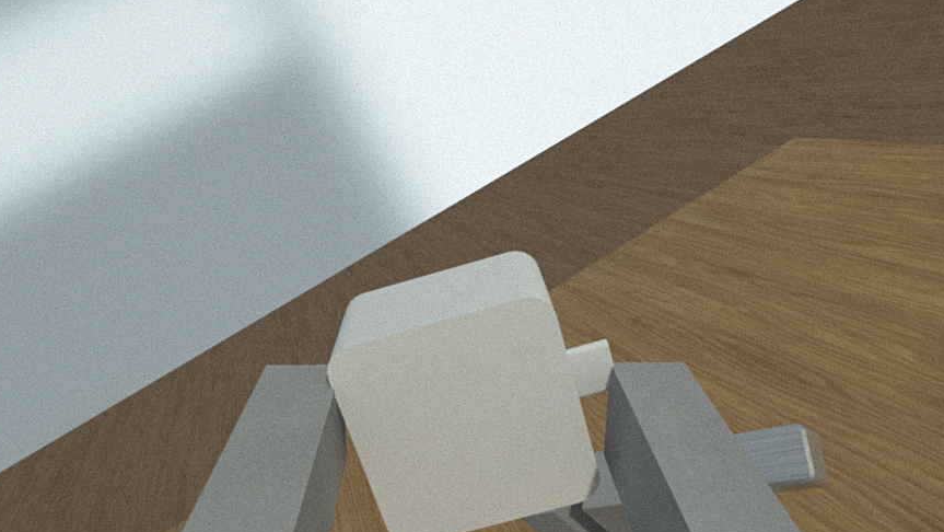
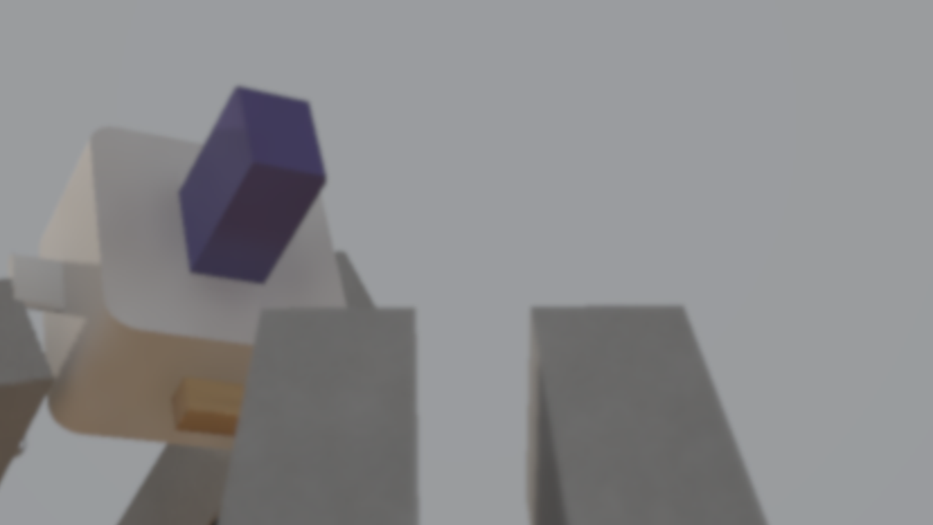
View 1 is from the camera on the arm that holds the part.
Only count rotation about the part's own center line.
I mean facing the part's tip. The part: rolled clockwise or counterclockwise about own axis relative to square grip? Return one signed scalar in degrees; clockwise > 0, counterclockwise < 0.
17
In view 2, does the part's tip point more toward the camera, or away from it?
Toward
